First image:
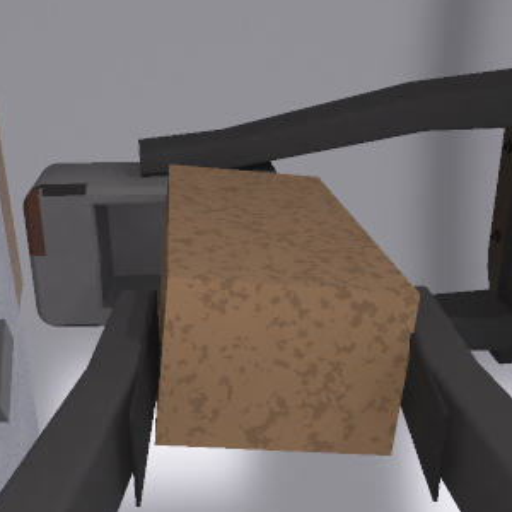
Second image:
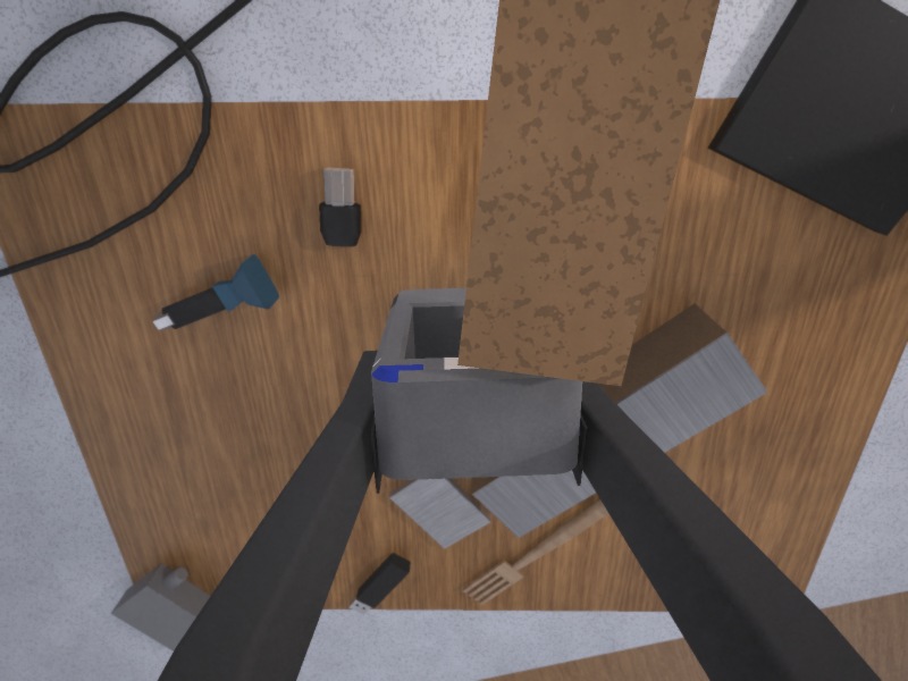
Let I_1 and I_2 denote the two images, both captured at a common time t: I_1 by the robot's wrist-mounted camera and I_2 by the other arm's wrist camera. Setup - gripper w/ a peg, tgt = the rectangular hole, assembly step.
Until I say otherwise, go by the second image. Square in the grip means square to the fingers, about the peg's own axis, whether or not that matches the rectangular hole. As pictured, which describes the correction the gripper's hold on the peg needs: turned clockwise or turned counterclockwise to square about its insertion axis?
It needs to be turned counterclockwise.

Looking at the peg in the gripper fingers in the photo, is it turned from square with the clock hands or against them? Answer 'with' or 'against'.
with

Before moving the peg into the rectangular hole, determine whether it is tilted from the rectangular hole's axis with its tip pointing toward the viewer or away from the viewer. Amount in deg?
3° away

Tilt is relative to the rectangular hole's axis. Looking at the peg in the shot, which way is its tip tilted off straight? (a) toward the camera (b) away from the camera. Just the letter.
b

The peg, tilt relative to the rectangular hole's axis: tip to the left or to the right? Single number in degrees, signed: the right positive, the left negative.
-7

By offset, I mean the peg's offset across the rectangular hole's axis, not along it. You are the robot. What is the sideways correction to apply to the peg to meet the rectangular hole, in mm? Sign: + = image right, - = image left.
-14.2 mm

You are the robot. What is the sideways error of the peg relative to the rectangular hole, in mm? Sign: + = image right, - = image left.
+14.2 mm

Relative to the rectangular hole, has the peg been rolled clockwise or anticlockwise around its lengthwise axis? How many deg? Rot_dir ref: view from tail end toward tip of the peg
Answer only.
7° clockwise

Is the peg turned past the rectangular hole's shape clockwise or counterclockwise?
clockwise

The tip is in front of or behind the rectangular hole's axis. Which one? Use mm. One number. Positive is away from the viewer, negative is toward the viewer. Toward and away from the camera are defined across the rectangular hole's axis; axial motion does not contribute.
-17.4

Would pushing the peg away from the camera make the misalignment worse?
No
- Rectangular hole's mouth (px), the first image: (174, 258)
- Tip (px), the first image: (238, 223)
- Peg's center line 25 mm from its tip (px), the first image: (247, 249)
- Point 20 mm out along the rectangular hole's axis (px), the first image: (169, 289)
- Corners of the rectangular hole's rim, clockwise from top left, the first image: (93, 205), (250, 203), (250, 307), (103, 309)
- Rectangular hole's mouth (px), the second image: (473, 324)
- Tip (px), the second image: (532, 334)
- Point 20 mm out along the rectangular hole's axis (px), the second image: (472, 247)
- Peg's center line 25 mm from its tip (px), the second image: (552, 221)
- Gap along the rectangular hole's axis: 3.3 mm
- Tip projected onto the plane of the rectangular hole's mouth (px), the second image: (532, 348)
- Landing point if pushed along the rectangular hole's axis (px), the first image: (238, 219)

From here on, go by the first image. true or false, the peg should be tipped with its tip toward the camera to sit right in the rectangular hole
true
